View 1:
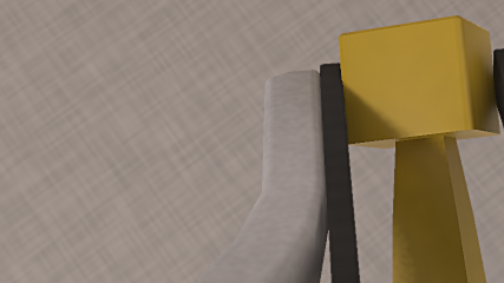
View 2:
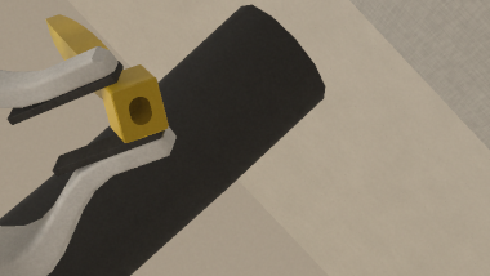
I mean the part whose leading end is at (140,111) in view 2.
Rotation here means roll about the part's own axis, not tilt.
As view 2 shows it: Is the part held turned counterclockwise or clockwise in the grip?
clockwise
